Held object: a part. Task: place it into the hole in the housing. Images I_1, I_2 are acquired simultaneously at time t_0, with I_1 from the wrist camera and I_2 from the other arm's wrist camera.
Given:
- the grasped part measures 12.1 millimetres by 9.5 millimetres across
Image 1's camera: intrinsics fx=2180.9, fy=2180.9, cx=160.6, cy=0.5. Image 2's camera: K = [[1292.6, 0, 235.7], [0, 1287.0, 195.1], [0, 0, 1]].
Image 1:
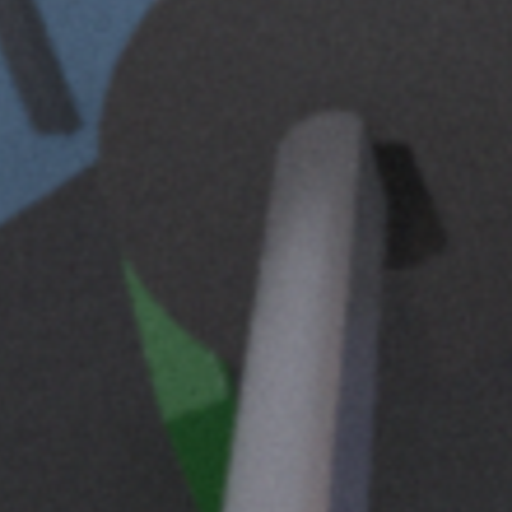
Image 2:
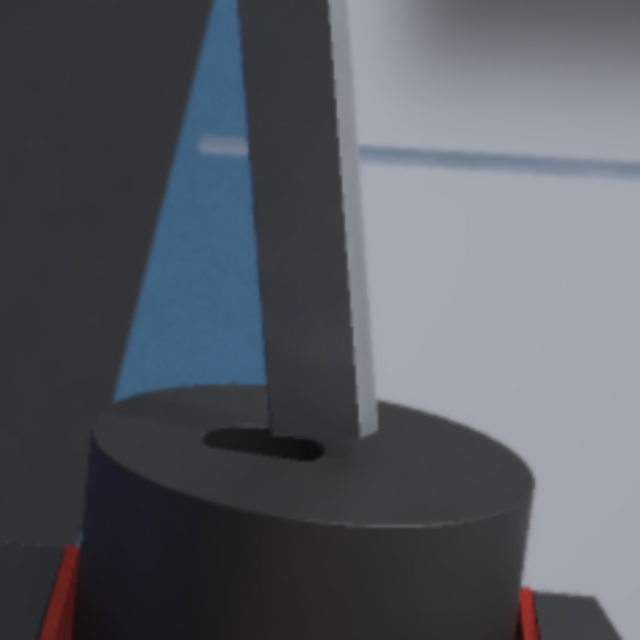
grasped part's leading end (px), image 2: (323, 429)
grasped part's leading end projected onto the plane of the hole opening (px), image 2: (322, 445)
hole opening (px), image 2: (263, 443)
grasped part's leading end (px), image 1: (339, 165)
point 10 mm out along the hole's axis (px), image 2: (273, 355)
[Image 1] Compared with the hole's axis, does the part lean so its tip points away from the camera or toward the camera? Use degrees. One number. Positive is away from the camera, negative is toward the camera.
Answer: -8.9
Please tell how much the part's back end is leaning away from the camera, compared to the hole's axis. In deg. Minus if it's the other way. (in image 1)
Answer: 8.9
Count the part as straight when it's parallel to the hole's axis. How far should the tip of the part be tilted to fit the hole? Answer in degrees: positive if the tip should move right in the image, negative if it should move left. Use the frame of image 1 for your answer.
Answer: +5.9°
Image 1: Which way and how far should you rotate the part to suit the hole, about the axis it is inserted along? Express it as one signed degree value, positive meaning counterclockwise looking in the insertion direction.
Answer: +8.9°
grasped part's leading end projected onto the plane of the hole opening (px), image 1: (341, 158)
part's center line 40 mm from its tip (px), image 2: (297, 74)
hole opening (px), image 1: (389, 208)
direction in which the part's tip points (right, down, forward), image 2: [0.08, 0.99, 0.07]
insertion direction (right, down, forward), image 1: [0.19, -0.30, 0.94]
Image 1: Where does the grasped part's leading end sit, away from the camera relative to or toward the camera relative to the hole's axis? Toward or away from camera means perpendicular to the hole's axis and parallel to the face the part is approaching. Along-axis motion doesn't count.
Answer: toward
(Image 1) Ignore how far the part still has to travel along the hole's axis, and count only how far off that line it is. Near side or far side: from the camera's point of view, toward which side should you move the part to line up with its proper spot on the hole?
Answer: Far side
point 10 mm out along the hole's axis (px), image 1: (378, 249)
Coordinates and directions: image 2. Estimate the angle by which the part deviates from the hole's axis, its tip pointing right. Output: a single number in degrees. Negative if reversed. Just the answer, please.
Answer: 10.6
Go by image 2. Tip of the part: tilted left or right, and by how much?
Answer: Right by 10.6°
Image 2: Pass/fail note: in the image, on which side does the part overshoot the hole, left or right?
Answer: Right
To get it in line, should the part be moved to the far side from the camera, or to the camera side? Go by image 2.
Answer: To the camera side, 1.9 mm.
